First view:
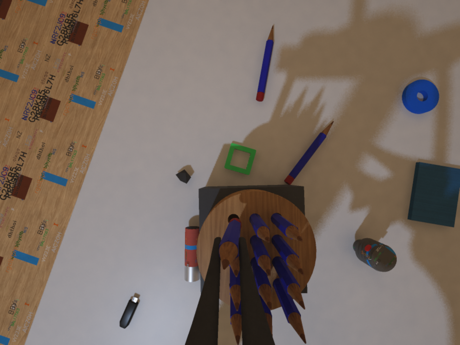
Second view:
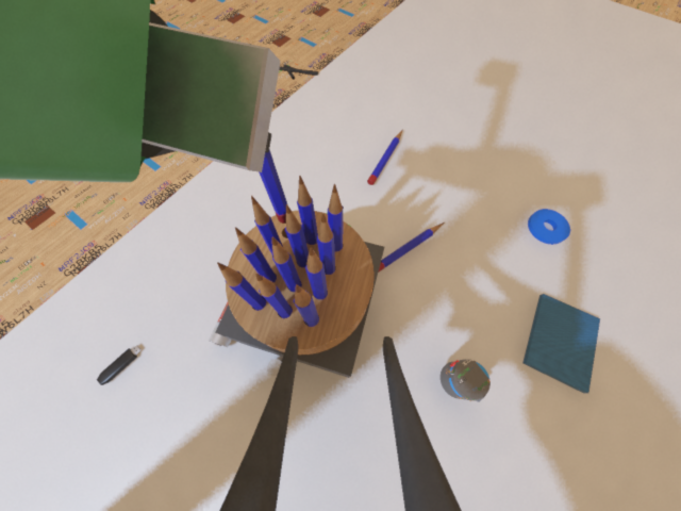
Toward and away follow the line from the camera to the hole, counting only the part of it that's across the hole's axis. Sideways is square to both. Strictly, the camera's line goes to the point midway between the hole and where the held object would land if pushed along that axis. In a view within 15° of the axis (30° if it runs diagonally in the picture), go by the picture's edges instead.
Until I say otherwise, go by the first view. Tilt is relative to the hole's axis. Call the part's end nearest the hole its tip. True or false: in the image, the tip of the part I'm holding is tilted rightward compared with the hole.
True
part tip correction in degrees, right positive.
-4
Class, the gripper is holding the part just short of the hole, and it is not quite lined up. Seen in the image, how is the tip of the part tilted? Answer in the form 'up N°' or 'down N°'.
down 3°
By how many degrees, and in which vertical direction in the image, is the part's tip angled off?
3° down
